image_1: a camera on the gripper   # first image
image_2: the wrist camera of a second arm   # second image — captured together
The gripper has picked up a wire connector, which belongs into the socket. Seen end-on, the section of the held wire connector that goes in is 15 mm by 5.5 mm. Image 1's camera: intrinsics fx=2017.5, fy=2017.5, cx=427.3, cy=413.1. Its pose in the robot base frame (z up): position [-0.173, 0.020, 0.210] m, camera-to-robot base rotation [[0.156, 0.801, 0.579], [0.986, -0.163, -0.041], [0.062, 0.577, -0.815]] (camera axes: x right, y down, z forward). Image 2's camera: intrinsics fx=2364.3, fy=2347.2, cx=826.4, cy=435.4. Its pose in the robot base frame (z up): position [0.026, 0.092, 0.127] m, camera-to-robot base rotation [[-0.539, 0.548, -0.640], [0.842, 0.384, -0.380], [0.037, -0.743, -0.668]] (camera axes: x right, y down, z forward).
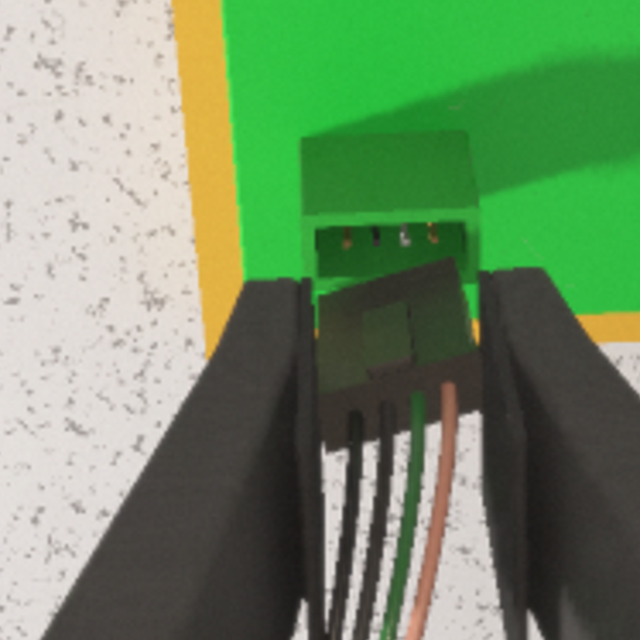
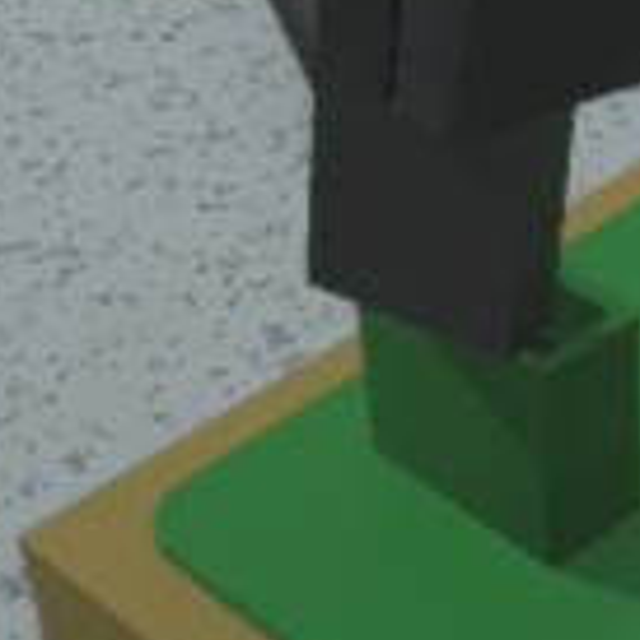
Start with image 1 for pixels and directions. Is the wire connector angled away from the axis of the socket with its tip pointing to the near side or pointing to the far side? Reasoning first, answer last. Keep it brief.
Tip at [392, 298]
20 mm back along its center line: [399, 374]
If it were straight, that would be at [402, 408]
The difference has a component of 32.1 px to the near side
At about 8.55 px/mm, that's 32.1 / 8.55 = 3.8 mm
Its back end leans asin(3.8 / 20) = 11° that way, so its tip points to the far side
So: far side

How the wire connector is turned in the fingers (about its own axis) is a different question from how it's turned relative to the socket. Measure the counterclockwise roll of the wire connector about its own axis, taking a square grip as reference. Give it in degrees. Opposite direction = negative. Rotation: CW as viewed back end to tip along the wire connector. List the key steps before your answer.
Across its tip, its midline runs from [323, 318] to [461, 278]
Square in the fingers, that would run from [320, 301] to [463, 295]
So it's rolled about 15° counterclockwise
So: 15

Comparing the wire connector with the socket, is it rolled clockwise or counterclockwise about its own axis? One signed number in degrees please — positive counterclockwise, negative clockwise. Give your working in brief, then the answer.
Across its tip, its midline runs from [323, 318] to [461, 278]
Matched to the socket, that would run from [320, 301] to [463, 295]
So it's rolled about 15° counterclockwise
So: 15

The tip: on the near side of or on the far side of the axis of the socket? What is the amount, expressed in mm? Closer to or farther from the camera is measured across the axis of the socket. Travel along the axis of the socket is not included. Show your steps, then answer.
Image 1: tip at [392, 298], socket at [391, 249]
Image 2: tip at [428, 308], socket at [492, 282]
Let g be the gap along the axis, d the offset away from image 1's camera, and s the offset to the right in image 1
s ≈ -0.4 mm
In image 1 it looks 5.1 mm out along the axis: 0.51 g + 0.86 d = 5.1
In image 2 it looks -1.4 mm out along the axis: 0.79 g - 0.43 d - 0.45 s = -1.4
Solving: g = 0.9 mm, d = 5.4 mm
So: far side, 5.4 mm

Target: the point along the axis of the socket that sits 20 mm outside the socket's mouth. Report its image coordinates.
[401, 356]

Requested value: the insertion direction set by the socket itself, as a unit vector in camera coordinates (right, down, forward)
[-0.06, -0.58, 0.81]

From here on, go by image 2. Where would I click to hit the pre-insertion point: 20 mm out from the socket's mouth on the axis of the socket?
[473, 20]

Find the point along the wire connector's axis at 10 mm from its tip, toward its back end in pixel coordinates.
[438, 170]

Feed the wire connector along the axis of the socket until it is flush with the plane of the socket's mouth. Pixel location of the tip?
[429, 319]

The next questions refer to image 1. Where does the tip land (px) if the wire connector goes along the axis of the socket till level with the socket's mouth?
[391, 293]
